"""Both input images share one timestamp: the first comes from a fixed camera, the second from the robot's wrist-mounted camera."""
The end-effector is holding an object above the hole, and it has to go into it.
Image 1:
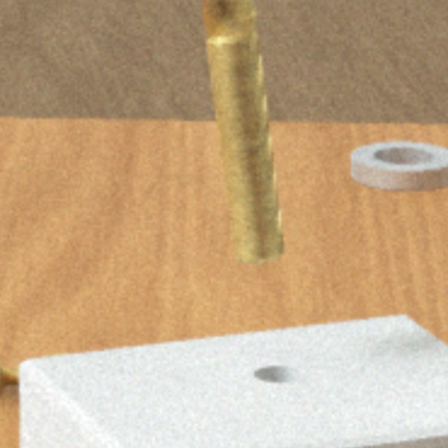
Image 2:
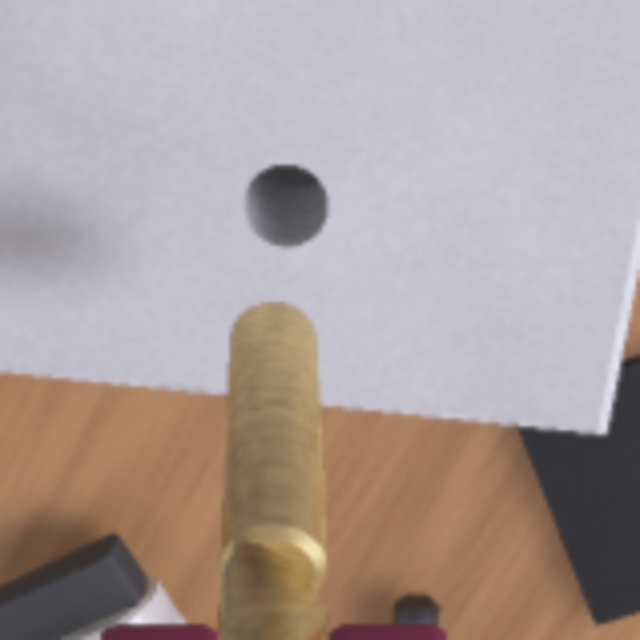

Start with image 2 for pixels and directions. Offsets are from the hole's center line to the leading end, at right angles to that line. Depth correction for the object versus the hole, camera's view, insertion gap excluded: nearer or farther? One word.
nearer
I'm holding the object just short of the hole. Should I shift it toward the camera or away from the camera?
I should shift it toward the camera.
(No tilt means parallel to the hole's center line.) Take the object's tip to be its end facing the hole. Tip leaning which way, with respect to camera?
Toward the camera.
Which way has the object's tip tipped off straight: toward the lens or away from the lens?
Toward the lens, by 6.1°.
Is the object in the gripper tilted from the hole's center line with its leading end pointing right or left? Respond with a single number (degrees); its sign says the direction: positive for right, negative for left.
-6.3
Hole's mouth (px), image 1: [279, 374]
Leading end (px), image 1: [260, 258]
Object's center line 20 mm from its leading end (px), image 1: [240, 99]
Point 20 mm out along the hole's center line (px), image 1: [281, 219]
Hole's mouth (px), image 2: [286, 206]
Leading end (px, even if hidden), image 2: [273, 336]
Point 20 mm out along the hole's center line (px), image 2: [262, 298]
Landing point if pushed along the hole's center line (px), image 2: [287, 271]
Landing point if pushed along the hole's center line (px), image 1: [259, 361]
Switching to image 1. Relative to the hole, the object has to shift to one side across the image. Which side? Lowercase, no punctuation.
right
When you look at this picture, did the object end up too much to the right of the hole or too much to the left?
left
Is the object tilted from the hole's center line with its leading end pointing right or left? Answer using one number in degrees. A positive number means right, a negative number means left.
7.6
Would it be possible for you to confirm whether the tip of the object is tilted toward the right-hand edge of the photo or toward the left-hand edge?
It is tilted toward the right-hand edge.
